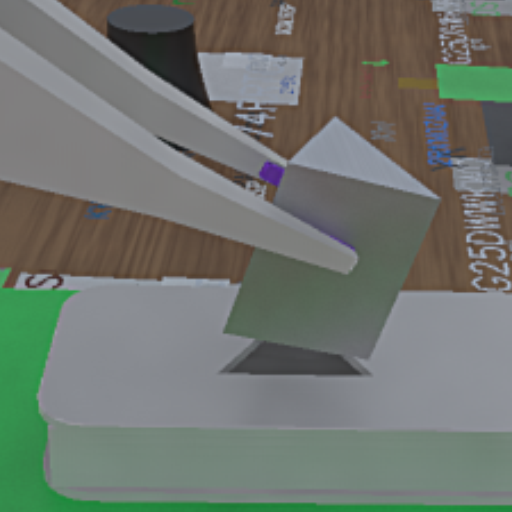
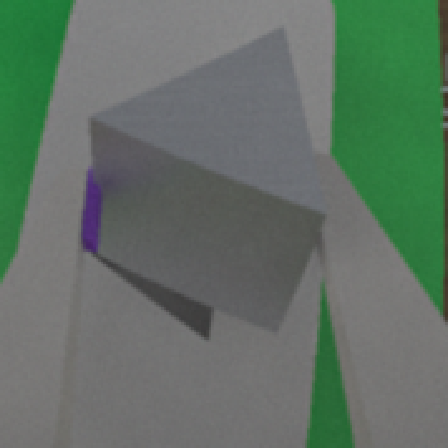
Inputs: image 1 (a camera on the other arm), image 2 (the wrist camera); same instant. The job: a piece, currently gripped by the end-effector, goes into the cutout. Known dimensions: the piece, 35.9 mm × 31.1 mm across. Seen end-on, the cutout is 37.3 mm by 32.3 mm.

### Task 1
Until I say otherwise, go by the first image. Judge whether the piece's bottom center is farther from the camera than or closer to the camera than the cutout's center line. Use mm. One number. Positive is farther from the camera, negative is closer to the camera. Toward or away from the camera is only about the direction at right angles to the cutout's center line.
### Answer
-8.2
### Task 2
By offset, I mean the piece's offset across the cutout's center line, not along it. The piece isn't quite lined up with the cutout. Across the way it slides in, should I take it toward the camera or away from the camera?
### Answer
away
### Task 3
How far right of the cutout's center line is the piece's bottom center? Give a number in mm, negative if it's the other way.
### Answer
-1.9
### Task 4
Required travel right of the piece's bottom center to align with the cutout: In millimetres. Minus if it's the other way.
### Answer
1.9
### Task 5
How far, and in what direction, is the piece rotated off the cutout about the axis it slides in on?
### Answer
11 degrees counterclockwise
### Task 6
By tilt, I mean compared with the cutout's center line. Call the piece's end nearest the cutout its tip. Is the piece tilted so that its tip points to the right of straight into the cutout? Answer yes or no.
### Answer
no
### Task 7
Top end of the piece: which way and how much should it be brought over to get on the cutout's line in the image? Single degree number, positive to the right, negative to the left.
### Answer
-18°
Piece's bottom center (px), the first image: (288, 321)
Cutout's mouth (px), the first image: (295, 350)
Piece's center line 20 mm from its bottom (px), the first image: (318, 249)
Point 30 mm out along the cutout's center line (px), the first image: (299, 240)
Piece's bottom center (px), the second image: (209, 252)
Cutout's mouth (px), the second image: (168, 248)
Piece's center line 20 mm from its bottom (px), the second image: (219, 199)
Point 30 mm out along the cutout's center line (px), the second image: (167, 218)
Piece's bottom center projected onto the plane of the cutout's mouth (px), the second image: (206, 263)
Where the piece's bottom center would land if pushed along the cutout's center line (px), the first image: (287, 368)
